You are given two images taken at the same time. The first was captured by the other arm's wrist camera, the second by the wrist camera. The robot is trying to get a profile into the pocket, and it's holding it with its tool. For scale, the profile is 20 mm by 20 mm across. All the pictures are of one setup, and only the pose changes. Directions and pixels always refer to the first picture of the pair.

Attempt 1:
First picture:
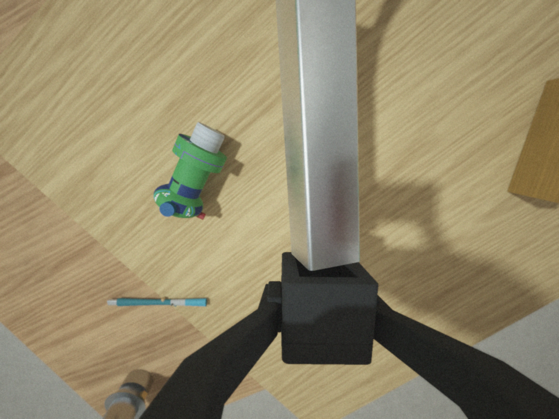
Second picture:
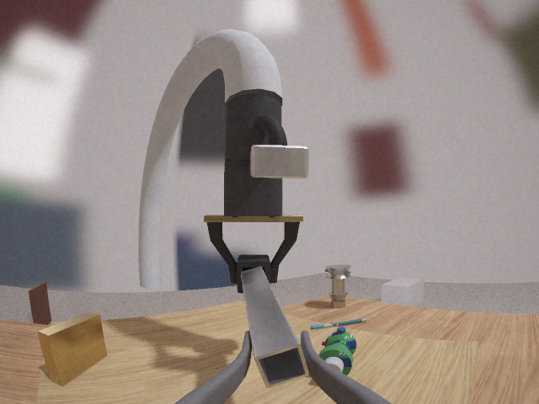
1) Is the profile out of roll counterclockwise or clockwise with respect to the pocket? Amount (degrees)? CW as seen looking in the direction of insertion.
15° counterclockwise
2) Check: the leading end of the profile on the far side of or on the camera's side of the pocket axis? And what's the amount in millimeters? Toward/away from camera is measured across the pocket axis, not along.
0 mm
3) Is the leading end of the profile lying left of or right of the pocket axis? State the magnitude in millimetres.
0 mm
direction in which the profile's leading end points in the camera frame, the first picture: [0.07, 0.99, 0.16]

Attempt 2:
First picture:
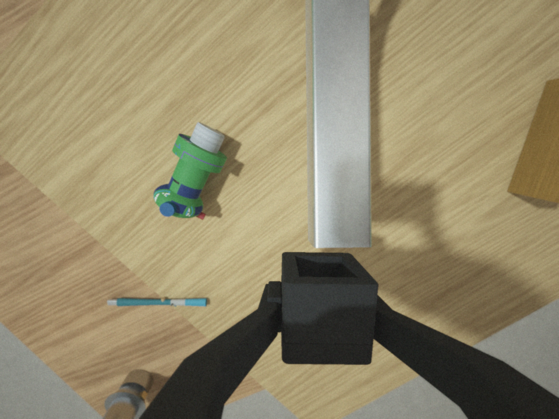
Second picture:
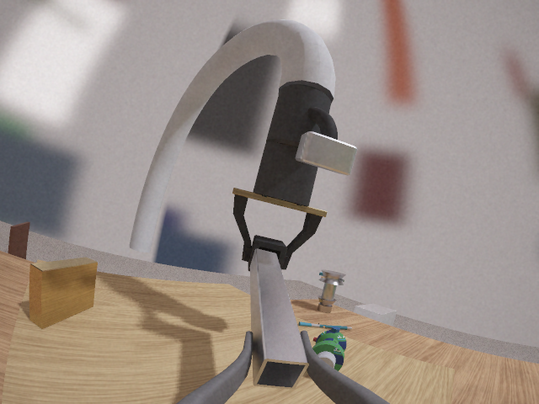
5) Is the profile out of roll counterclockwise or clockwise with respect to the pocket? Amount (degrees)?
2° clockwise
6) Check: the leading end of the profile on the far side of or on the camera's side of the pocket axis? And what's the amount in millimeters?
1 mm to the far side
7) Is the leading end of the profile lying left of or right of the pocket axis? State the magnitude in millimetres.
5 mm right
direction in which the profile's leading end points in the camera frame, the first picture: [0.01, 1.00, 0.01]

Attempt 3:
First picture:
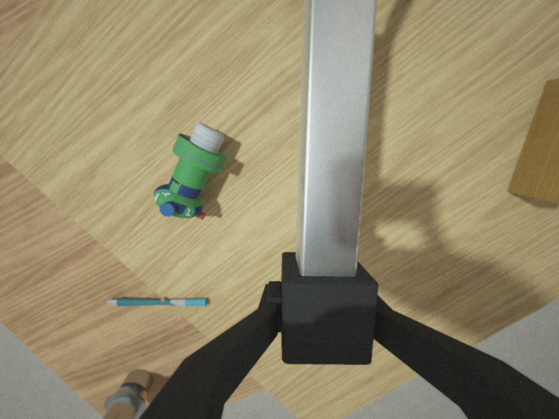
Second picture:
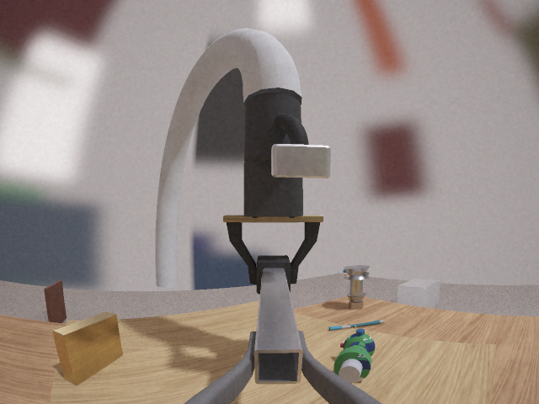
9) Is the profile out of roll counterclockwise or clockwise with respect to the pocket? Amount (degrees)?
0°
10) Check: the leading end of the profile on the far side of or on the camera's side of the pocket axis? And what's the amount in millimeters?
0 mm
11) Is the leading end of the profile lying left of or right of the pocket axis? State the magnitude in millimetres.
0 mm
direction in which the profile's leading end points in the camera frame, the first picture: [-0.02, 0.99, 0.15]

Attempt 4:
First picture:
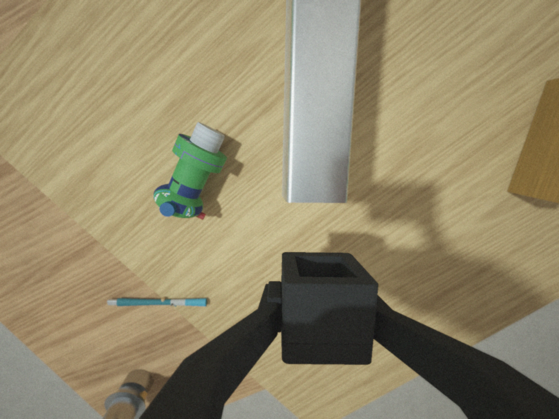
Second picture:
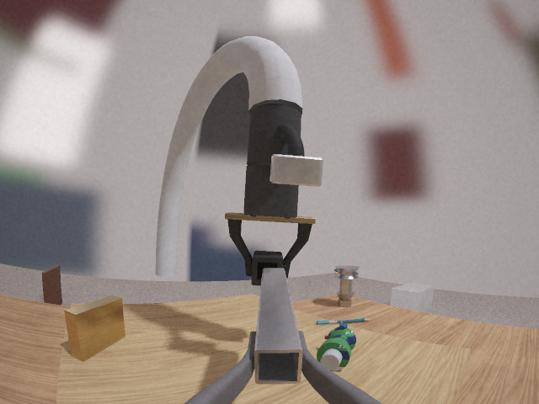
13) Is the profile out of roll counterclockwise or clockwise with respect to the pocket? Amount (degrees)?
3° counterclockwise
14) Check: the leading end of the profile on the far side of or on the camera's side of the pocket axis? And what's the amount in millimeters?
3 mm to the camera's side
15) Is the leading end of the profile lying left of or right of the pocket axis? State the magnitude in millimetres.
5 mm left
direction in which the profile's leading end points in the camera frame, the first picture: [-0.02, 0.98, 0.17]

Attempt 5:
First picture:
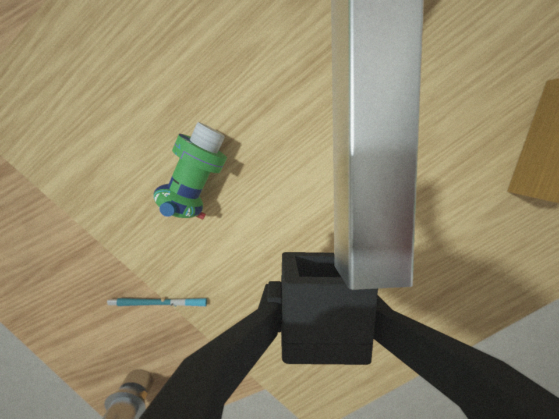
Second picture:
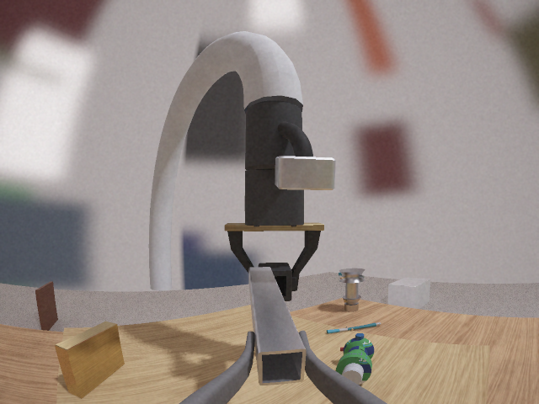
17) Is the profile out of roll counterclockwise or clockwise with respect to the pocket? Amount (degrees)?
0°
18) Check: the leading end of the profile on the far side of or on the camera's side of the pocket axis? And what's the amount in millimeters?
5 mm to the camera's side
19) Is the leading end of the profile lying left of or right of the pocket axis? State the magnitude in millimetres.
16 mm right
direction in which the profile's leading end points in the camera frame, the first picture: [0.05, 0.99, 0.15]
